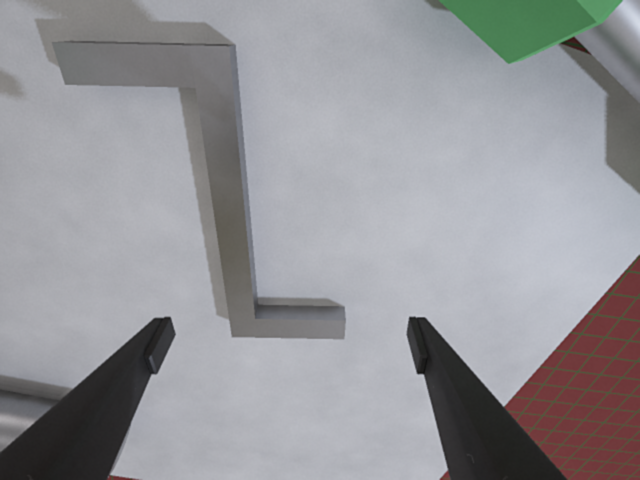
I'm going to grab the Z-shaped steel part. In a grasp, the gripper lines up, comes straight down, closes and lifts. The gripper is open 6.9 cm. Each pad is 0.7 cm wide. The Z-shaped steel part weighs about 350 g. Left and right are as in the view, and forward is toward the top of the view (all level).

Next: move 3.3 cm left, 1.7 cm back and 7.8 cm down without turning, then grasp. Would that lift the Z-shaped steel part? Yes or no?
Yes

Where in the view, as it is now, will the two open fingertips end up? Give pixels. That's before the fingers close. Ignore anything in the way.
(170, 238) and (307, 238)

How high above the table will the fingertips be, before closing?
0.7 cm

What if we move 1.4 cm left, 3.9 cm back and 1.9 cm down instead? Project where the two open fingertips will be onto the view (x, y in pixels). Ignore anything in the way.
(175, 362) and (349, 362)

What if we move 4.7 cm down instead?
(214, 242) and (384, 242)
